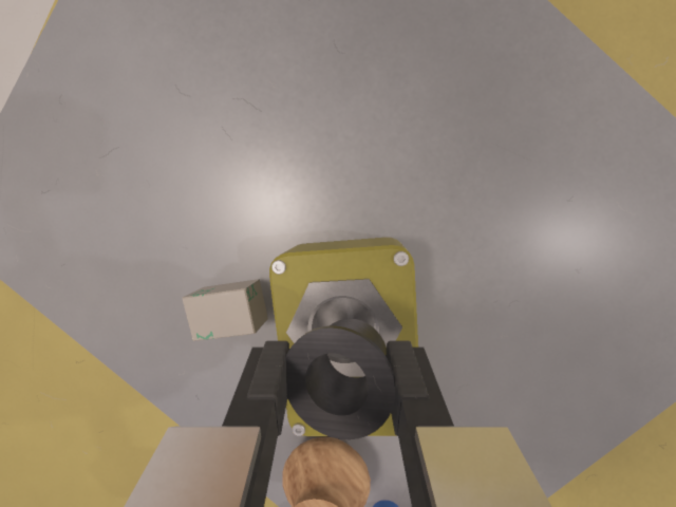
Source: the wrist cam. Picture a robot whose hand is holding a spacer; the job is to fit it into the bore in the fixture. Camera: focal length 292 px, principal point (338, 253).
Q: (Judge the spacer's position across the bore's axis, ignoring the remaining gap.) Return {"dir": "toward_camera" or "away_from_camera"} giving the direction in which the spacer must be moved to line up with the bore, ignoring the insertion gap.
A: {"dir": "toward_camera"}
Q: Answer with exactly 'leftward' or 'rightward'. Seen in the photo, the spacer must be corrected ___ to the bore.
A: leftward
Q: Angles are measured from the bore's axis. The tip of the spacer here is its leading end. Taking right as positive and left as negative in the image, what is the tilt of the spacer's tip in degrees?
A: 10°
